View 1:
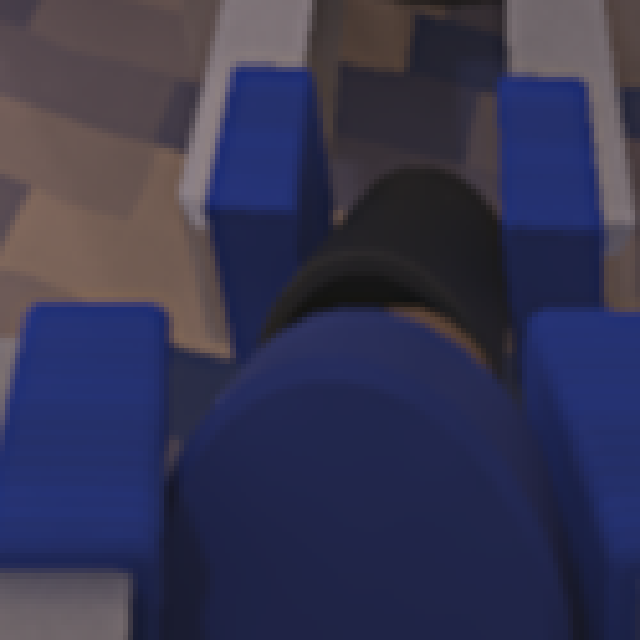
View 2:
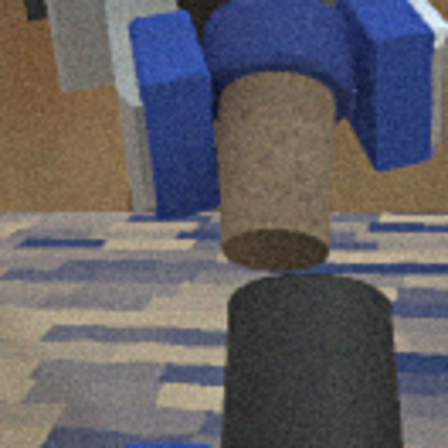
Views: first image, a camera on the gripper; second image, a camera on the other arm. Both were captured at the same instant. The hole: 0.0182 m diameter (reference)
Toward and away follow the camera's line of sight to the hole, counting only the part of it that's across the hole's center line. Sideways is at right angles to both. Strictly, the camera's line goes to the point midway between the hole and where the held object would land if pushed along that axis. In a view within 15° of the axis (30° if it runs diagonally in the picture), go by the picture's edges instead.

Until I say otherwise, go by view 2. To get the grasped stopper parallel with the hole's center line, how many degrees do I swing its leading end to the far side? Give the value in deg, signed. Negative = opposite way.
0
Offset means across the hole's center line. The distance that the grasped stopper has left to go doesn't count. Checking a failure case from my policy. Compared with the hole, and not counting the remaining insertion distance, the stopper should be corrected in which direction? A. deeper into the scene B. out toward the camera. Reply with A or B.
A
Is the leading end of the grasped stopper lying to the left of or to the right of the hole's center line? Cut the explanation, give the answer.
left
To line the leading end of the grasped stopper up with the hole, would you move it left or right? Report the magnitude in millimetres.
4.5 mm right
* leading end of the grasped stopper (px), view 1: (415, 417)
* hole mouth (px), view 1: (371, 395)
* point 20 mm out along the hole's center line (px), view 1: (332, 484)
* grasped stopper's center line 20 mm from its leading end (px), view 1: (383, 516)
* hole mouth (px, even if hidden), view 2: (309, 302)
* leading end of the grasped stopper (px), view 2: (275, 251)
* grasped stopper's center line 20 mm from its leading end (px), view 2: (276, 118)
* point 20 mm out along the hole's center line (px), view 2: (306, 158)
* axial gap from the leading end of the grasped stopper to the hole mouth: 6.1 mm
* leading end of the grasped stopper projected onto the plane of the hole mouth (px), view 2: (274, 299)
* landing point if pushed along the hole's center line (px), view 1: (422, 393)
